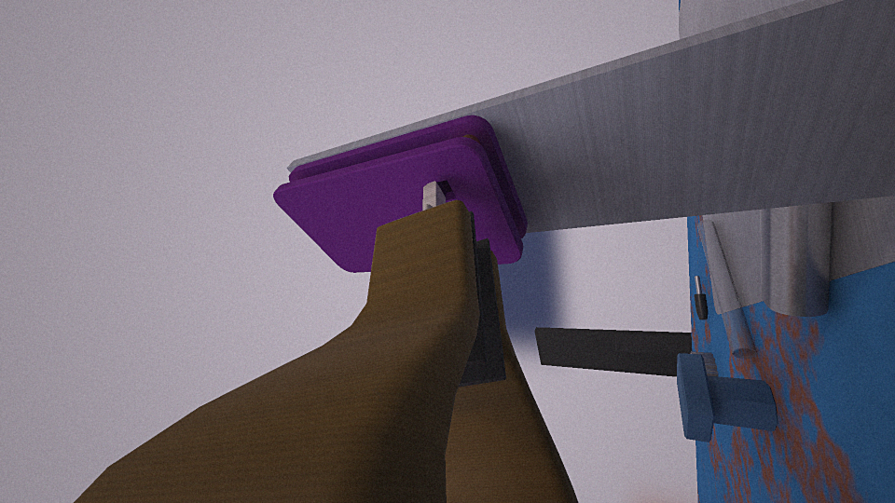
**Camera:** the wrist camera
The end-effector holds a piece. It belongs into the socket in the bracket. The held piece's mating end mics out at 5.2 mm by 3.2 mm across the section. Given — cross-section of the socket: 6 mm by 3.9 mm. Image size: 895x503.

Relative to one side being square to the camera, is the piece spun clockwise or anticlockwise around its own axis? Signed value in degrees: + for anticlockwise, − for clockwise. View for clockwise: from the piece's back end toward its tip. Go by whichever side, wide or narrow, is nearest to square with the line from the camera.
27
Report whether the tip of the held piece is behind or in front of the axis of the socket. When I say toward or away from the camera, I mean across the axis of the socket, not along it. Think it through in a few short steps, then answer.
Tip at (434, 187), socket at (445, 190)
Gap along the axis ≈ 2.4 mm
Pushed straight in, it lands at (437, 180)
Its miss has a component of 6.1 px toward the viewer
Scale that way ≈ 2.99 px/mm
Offset = 6.1 / 2.99 = 2.0 mm
So: In front
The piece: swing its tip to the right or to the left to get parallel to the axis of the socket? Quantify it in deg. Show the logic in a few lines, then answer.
Tip at (434, 187)
10 mm back along its center line: (434, 217)
If it were straight, that would be at (421, 216)
The difference has a component of 12.7 px to the right
At about 4.55 px/mm, that's 12.7 / 4.55 = 2.8 mm
Its back end leans asin(2.8 / 10) = 16° that way, so its tip points to the left
So: Right, 16°
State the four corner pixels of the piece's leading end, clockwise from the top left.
(427, 183), (435, 180), (441, 190), (433, 193)
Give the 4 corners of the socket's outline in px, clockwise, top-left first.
(433, 182), (447, 180), (456, 198), (443, 200)
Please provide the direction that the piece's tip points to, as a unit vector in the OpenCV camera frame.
[-0.02, -0.80, 0.61]
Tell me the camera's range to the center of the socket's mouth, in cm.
8.6 cm
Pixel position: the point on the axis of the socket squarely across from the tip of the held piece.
(442, 197)
